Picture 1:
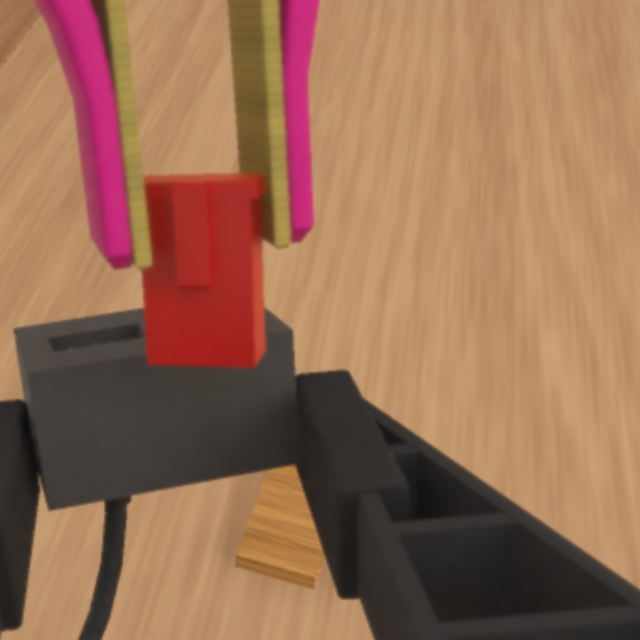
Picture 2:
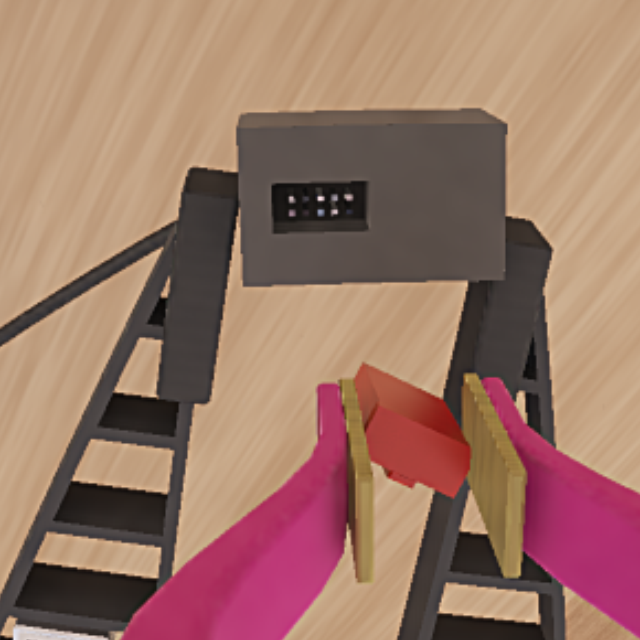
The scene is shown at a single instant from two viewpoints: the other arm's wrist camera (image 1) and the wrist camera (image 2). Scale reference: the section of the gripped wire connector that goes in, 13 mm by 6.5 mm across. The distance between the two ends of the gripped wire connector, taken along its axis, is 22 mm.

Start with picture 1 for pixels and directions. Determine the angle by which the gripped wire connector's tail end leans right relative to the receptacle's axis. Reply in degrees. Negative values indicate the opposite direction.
3
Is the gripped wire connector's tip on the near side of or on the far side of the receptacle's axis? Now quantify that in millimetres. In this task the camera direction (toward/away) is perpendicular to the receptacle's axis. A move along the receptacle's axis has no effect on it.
Near side, 25 mm
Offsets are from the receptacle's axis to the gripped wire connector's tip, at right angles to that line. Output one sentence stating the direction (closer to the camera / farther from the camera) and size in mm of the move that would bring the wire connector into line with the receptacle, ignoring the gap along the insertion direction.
Move it 25 mm farther from the camera.
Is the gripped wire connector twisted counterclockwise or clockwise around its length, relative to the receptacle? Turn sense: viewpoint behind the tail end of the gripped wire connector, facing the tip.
Clockwise
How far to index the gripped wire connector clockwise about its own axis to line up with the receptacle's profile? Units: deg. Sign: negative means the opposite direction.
-28
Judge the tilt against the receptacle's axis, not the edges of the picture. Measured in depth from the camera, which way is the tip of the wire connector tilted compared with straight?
Toward the camera
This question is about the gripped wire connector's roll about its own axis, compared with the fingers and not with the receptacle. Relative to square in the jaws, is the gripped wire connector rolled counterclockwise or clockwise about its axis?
Clockwise
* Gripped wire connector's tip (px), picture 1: [206, 359]
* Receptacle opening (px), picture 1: [97, 337]
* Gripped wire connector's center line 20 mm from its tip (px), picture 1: [199, 191]
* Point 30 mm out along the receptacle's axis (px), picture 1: [69, 124]
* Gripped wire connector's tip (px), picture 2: [392, 399]
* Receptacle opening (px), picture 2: [320, 207]
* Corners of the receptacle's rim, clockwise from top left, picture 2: [270, 183], [369, 181], [370, 231], [272, 233]
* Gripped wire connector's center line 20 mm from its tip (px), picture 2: [415, 448]
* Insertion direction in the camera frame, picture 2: [-0.03, -0.37, 0.93]
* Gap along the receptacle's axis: 4 mm
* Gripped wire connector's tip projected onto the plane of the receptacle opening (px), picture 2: [390, 391]
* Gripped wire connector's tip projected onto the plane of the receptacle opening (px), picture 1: [209, 387]
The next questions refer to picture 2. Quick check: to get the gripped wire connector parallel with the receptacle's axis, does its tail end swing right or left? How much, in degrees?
Left, 3°
